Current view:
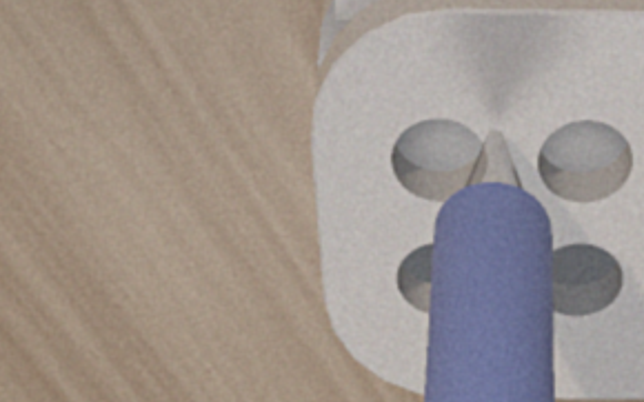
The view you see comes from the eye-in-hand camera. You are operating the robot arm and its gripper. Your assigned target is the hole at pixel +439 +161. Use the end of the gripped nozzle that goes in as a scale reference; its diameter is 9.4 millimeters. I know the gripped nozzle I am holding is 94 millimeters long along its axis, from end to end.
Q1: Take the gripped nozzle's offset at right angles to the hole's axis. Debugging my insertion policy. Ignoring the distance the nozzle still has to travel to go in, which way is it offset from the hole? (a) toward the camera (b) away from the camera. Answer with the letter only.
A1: a

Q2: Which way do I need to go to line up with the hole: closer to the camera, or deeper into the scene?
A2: Deeper into the scene.

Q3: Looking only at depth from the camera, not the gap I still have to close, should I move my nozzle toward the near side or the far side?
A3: Toward the far side.

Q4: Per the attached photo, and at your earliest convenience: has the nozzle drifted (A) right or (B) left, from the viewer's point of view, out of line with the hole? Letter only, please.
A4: A

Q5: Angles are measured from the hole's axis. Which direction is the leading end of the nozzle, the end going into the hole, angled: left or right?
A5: right

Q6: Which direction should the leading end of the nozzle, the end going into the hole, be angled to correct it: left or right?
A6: left
